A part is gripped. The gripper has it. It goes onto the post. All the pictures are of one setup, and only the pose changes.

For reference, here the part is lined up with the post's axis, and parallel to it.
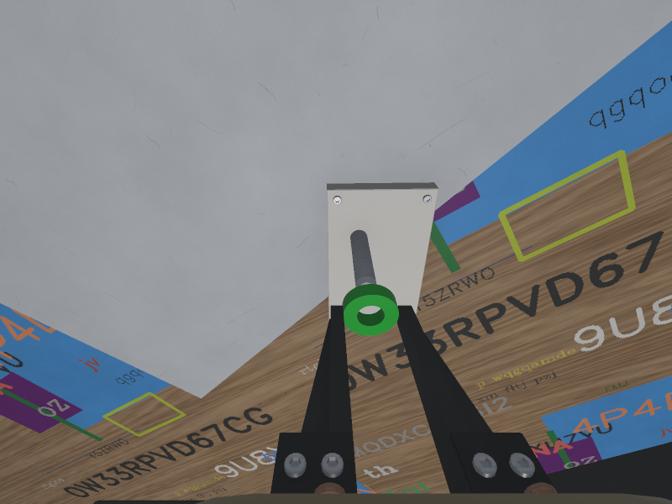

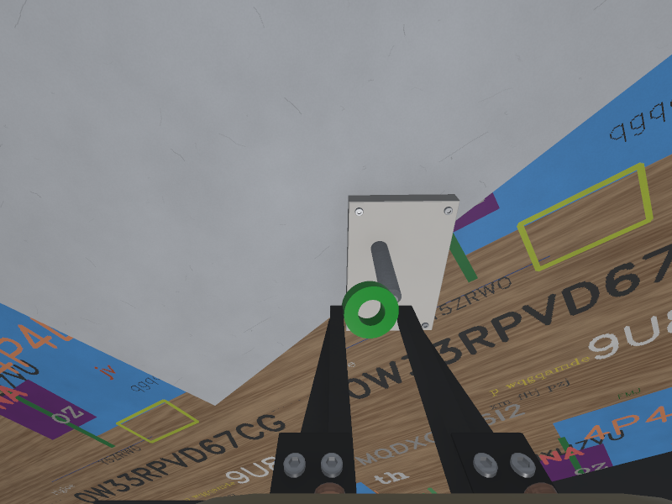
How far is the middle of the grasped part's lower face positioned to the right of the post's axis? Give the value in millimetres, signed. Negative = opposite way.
-10.9

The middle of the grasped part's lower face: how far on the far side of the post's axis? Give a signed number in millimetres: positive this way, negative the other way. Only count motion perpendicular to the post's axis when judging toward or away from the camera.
-7.5

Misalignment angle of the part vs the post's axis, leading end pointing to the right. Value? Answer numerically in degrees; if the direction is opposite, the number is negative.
-11.2

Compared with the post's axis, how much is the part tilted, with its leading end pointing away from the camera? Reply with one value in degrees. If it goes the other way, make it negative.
16.8

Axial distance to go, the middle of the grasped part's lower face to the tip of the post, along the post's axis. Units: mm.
9.3 mm

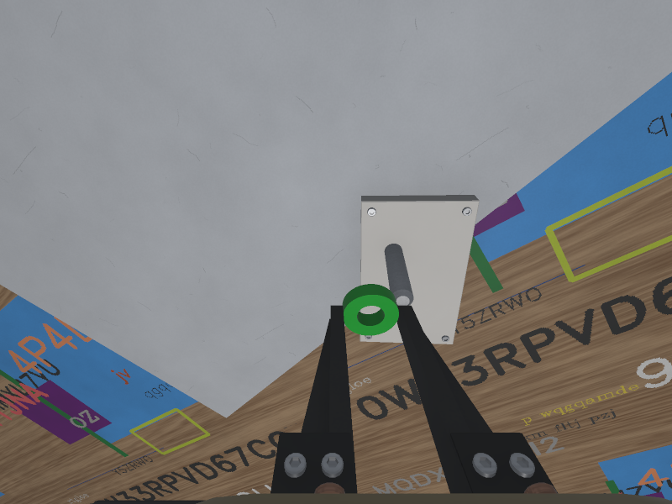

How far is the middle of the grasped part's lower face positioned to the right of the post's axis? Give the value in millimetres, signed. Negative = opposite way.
-14.3

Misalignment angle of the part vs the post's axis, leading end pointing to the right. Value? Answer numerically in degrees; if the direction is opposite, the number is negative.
-3.9

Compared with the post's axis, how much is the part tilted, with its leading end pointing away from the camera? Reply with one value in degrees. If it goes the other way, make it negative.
-5.1

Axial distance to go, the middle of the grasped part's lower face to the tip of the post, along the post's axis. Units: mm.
2.6 mm

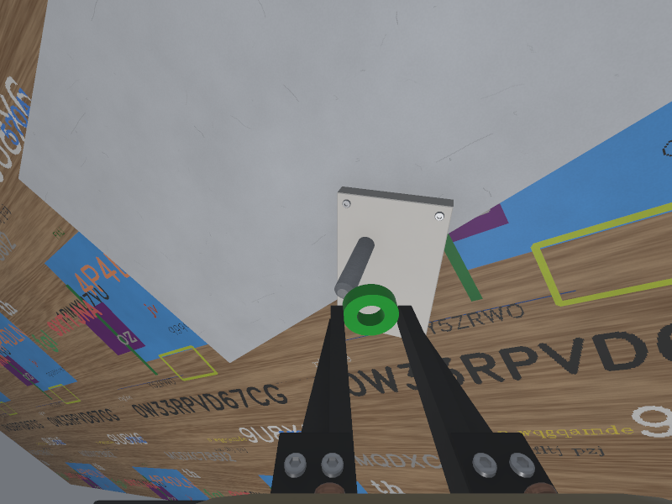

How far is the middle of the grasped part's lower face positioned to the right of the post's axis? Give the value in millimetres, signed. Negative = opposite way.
12.2

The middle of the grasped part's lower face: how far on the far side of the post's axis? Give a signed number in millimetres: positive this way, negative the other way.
-5.6

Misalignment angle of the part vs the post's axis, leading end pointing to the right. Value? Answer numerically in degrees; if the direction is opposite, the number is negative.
-18.3

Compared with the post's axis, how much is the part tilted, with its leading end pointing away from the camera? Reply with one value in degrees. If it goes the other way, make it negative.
5.2

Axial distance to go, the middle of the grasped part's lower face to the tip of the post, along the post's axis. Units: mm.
5.7 mm

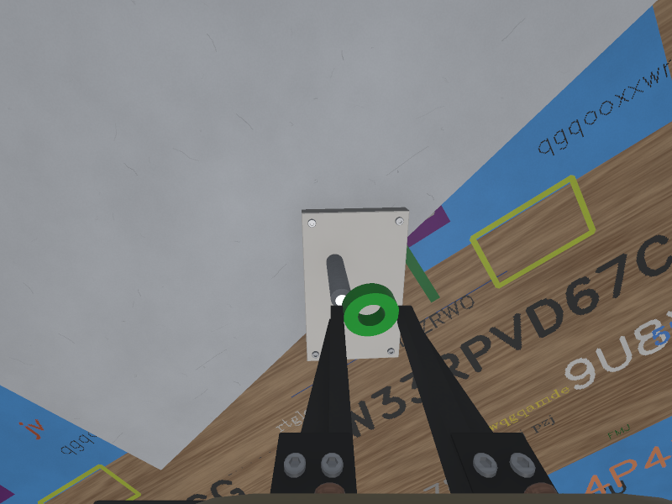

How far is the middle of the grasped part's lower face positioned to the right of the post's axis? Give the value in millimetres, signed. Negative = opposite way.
10.5

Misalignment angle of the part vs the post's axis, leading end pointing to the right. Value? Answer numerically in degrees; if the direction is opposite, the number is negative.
-0.1

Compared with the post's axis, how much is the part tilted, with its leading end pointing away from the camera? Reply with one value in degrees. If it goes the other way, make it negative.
-10.1

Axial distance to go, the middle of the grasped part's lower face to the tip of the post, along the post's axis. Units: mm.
4.5 mm

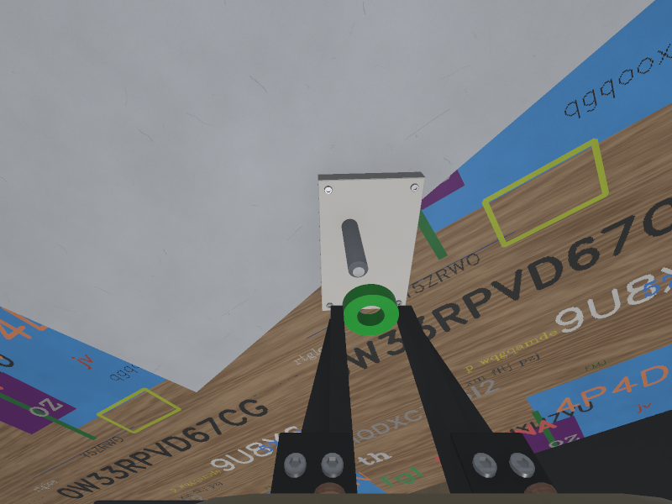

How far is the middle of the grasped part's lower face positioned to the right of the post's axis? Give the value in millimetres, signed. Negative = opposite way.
1.6

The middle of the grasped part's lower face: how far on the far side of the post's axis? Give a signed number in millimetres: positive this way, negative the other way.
2.3

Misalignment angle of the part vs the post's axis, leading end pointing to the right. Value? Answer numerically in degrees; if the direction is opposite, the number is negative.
2.3

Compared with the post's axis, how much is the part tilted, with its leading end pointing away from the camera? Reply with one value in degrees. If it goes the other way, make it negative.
0.8

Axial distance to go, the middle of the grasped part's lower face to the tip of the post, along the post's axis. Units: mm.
20.2 mm

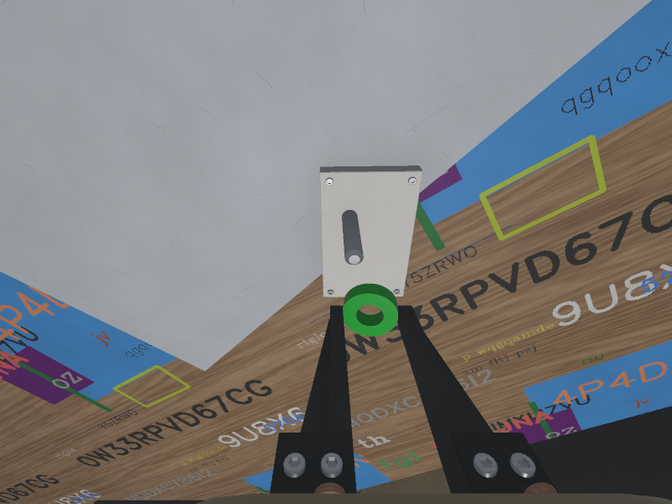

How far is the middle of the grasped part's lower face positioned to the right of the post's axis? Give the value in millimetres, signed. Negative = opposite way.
4.6

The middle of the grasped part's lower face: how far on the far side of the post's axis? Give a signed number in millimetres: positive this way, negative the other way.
1.1

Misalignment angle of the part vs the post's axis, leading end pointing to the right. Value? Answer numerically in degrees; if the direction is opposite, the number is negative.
7.3

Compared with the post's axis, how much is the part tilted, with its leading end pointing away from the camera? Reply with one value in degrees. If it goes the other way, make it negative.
5.1

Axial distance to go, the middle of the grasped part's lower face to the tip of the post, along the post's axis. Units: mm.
31.5 mm

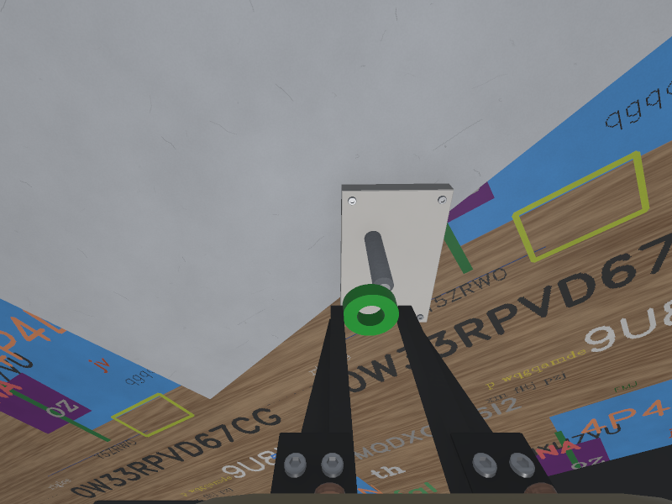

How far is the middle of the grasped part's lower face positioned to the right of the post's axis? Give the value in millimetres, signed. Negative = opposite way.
-7.7

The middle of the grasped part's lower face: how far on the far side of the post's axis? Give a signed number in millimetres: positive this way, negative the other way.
-2.1

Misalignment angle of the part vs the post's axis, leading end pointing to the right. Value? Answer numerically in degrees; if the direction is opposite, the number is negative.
0.0

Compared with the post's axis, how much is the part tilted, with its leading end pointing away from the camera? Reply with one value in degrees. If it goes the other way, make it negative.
0.0

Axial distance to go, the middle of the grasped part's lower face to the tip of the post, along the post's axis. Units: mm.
10.9 mm
